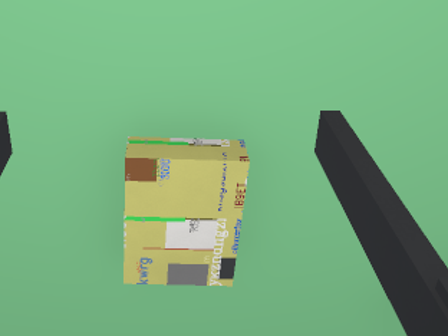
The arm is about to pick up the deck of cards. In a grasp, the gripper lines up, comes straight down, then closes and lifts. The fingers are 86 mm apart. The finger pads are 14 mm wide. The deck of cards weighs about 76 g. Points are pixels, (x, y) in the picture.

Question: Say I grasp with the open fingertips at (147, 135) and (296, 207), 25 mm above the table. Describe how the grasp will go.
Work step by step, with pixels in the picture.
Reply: Way in: clear.
Between the pads: nothing. They close 7 mm short of it.
Answer: The fingers miss it, and close on air.
